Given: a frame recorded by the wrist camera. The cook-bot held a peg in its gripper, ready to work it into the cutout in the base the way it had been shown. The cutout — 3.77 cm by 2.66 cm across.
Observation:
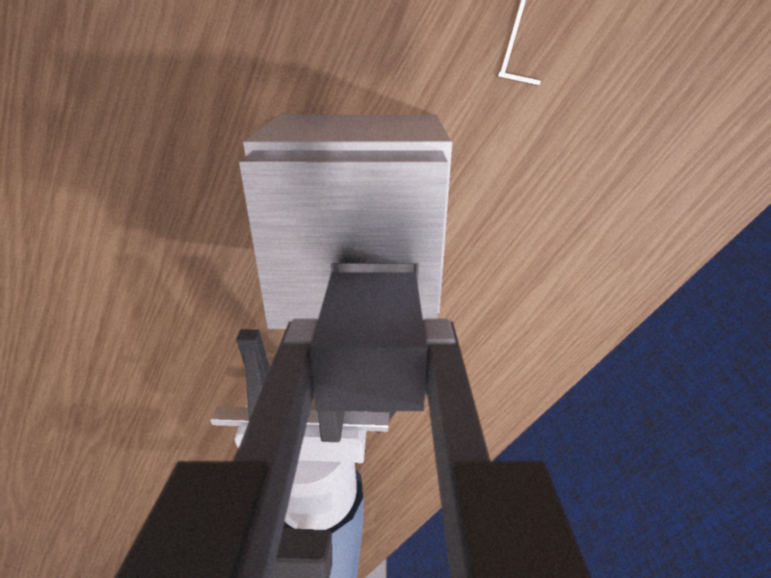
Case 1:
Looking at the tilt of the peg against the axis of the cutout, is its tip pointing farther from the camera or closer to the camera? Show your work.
If it were straight, the peg would be seen about 32° from end-on
It's seen about 27° from end-on
Its tail end leans 32 - 27 = 5° closer to the camera, so its tip points farther from the camera
So: farther

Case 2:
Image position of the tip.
(374, 298)

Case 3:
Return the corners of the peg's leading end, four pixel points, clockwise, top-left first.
(331, 272), (416, 272), (414, 323), (334, 323)

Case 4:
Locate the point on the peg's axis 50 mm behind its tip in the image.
(370, 364)

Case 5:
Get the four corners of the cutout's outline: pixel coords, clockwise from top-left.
(332, 264), (416, 265), (414, 314), (336, 314)

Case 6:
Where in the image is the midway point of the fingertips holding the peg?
(371, 346)

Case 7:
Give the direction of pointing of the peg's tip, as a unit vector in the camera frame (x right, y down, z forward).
[0.00, -0.44, 0.90]

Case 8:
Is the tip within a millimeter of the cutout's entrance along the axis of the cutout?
no

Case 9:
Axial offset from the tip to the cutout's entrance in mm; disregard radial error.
7.6 mm

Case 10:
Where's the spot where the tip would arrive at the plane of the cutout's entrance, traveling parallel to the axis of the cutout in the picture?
(374, 290)
